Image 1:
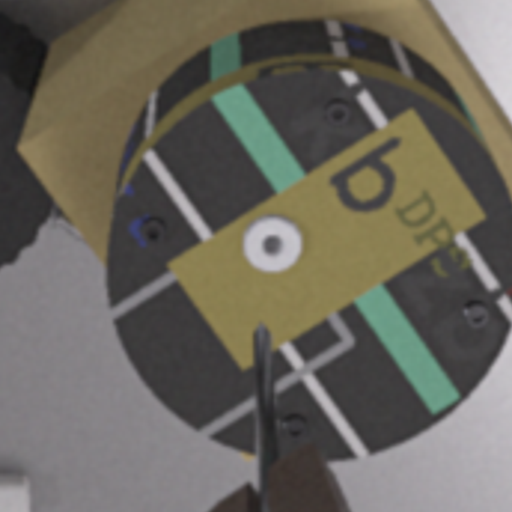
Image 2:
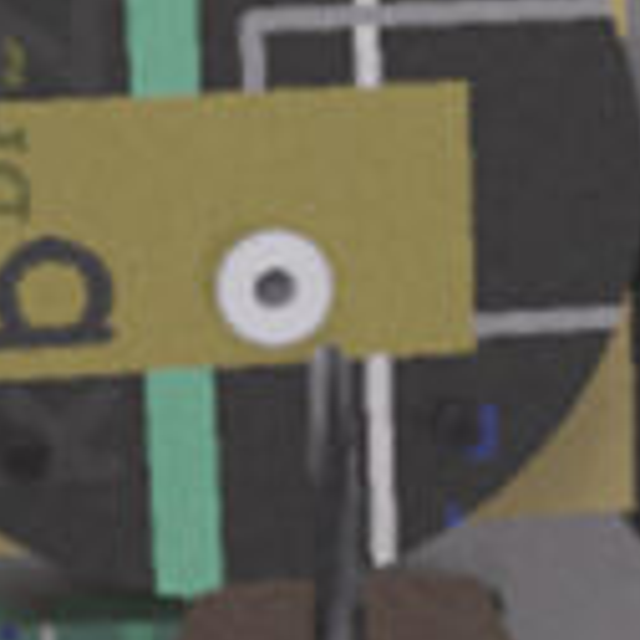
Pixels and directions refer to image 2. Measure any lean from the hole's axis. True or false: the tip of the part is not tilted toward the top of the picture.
False
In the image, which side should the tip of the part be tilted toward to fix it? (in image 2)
Left
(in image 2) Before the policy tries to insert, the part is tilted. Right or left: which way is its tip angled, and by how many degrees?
Right, 3 degrees
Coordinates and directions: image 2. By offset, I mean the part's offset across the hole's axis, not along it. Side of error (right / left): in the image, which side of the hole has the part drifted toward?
Right
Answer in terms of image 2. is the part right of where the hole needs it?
yes
